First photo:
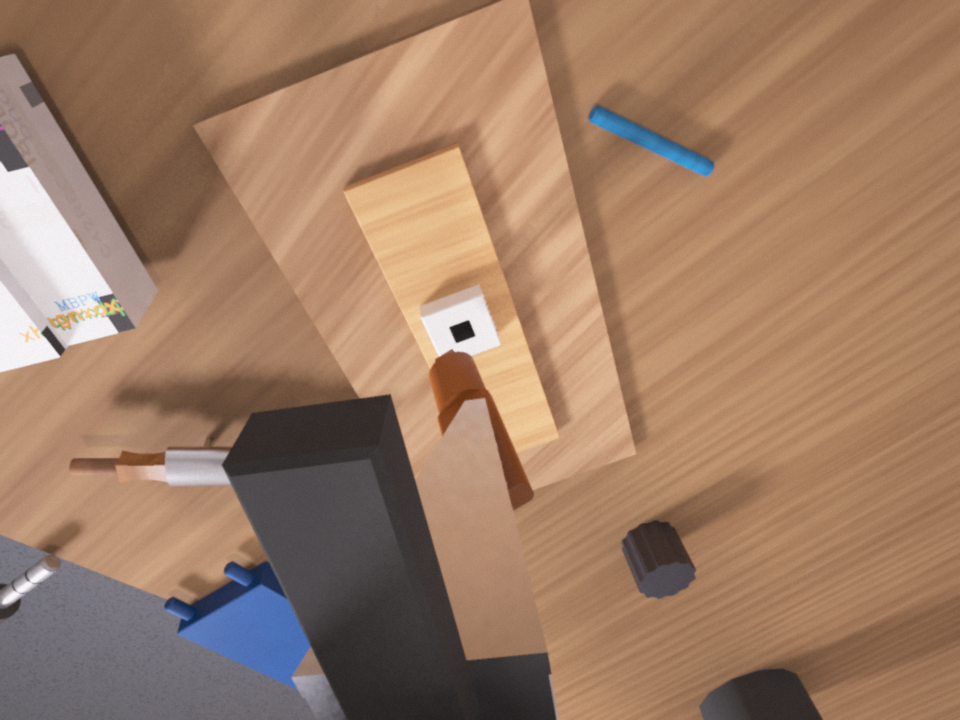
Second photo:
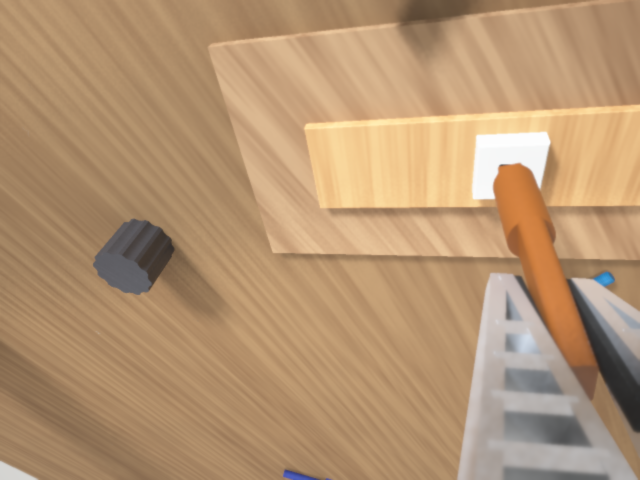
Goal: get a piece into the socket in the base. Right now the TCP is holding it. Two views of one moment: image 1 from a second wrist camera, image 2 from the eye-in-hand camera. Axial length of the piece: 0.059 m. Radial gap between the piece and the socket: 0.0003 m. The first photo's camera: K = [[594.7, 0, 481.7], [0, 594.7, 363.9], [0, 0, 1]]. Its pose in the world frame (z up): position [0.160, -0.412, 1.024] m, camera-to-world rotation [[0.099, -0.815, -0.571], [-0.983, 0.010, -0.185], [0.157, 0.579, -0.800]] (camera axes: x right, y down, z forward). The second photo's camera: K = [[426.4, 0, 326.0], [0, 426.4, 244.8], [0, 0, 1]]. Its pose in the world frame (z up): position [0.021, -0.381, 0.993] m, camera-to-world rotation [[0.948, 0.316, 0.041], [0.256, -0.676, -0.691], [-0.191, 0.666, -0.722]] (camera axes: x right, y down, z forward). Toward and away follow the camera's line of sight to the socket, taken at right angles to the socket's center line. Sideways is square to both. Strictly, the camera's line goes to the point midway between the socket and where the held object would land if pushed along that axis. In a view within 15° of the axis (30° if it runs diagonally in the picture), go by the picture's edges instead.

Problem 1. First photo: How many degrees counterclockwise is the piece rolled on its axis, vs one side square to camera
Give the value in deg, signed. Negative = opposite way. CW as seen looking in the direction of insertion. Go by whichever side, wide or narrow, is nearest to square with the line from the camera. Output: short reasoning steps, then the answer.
Across its tip, its midline runs from (439, 366) to (457, 355)
Square to the camera, that would run from (438, 364) to (458, 357)
So it's rolled about 15° counterclockwise
Final answer: 15
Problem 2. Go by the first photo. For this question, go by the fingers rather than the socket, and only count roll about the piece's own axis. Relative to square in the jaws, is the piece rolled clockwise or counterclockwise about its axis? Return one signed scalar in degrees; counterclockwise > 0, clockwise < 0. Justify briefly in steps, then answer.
Across its tip, its midline runs from (439, 366) to (457, 355)
Square in the fingers, that would run from (438, 363) to (458, 358)
So it's rolled about 20° counterclockwise
Final answer: 20
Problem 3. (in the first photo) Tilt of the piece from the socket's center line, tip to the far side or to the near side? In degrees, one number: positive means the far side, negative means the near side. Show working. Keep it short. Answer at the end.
If it were straight, the piece would be seen about 36° from end-on
It's seen about 30° from end-on
Its tail end leans 36 - 30 = 6° to the near side, so its tip points to the far side
Final answer: 6
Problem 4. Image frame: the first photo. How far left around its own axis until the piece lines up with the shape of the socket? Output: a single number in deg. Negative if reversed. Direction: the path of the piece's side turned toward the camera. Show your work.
Across its tip, its midline runs from (439, 366) to (457, 355)
Matched to the socket, that would run from (438, 364) to (458, 356)
So it's rolled about 10° left
Final answer: -10
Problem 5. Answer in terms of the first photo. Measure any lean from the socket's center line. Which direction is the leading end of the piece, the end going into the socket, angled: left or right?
left
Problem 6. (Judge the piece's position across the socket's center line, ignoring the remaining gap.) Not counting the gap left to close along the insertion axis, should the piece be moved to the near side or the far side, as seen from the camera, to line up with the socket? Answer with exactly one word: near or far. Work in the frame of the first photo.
near
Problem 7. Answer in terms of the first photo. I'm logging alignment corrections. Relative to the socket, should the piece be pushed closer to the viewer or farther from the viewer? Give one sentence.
It should be pushed closer to the viewer.
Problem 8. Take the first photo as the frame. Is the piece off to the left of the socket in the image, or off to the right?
It's off to the left.
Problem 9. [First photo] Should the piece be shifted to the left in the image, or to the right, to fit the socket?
It should be shifted to the right.
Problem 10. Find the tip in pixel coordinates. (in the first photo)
(448, 360)
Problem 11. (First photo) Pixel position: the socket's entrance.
(462, 331)
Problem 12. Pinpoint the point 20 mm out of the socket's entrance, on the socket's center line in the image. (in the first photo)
(472, 373)
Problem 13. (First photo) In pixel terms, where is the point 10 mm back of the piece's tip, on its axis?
(454, 378)
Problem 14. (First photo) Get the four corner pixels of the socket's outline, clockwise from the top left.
(448, 326), (469, 319), (476, 336), (455, 344)
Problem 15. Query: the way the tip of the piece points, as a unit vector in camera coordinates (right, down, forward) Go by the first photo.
[-0.21, -0.48, 0.85]
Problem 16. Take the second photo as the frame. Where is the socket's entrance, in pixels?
(509, 173)
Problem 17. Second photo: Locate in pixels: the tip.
(509, 172)
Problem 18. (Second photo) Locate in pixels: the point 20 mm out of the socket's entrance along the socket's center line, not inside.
(518, 216)
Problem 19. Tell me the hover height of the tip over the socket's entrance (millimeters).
8.9 mm
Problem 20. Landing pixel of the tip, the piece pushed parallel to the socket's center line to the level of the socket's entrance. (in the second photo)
(505, 155)
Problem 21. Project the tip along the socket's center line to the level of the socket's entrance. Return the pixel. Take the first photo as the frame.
(445, 343)
